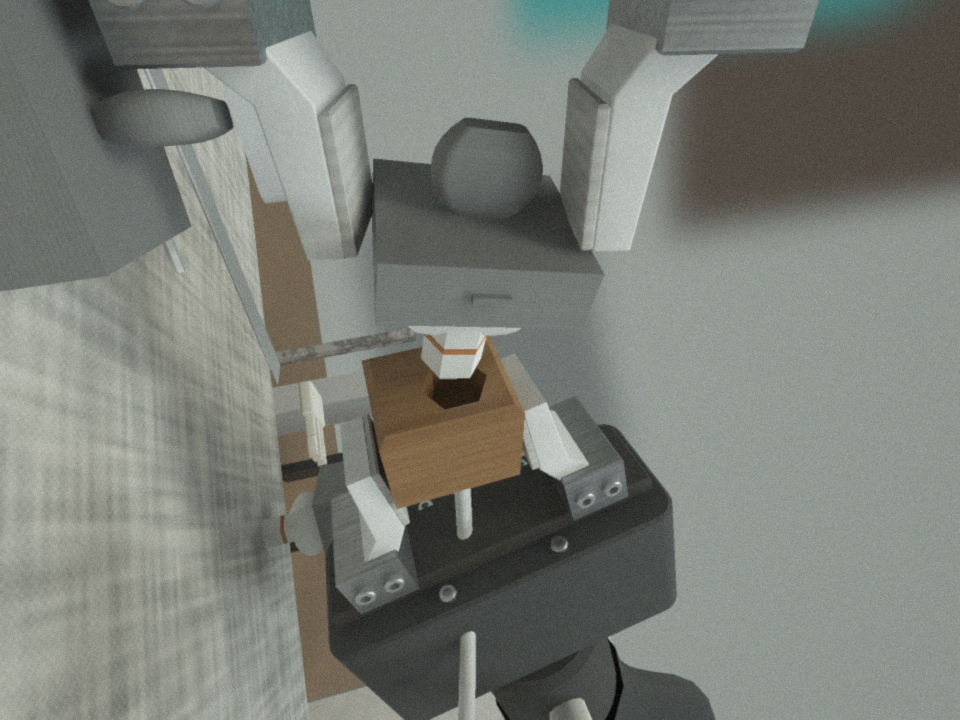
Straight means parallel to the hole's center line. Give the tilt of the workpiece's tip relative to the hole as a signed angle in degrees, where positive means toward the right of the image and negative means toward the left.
-10.9°

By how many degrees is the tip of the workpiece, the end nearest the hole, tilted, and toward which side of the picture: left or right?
10.9° to the left

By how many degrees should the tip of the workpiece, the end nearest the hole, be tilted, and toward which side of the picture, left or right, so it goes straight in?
10.9° to the right

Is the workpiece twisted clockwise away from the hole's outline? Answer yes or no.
Yes

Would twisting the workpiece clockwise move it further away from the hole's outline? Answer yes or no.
Yes

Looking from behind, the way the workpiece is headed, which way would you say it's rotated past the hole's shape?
Clockwise.

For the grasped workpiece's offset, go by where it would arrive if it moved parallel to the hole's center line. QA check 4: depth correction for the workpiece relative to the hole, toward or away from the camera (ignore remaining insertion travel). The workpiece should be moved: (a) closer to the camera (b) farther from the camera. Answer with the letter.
a

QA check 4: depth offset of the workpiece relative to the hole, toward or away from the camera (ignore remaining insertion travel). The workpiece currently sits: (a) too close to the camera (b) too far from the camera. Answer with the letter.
b

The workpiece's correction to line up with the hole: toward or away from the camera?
Toward
